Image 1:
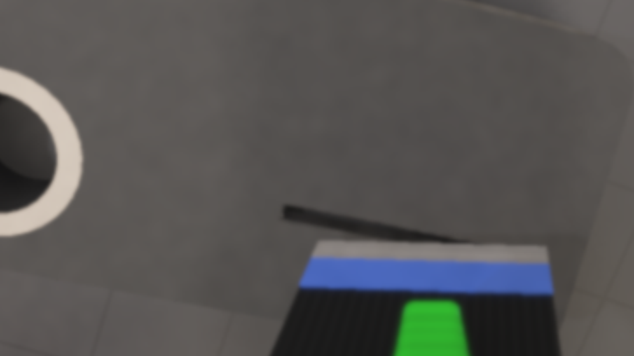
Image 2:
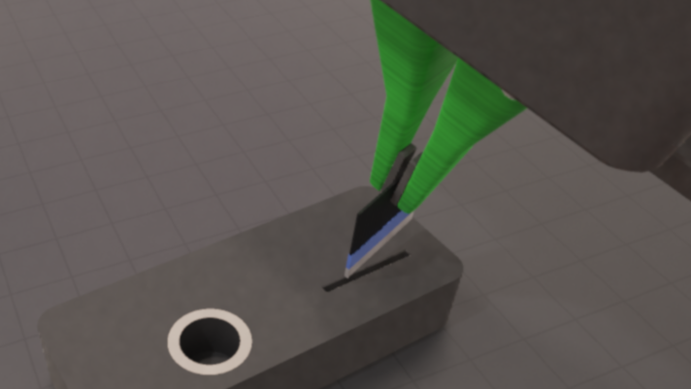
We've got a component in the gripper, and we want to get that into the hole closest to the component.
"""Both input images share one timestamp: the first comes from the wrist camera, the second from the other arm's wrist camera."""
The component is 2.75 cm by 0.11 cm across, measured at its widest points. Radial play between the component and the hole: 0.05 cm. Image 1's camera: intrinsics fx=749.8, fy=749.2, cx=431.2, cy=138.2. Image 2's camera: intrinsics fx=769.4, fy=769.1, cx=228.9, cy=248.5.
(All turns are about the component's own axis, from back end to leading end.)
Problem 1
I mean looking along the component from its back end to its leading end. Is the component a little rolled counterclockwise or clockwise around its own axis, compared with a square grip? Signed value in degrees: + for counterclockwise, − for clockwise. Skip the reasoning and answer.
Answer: 1
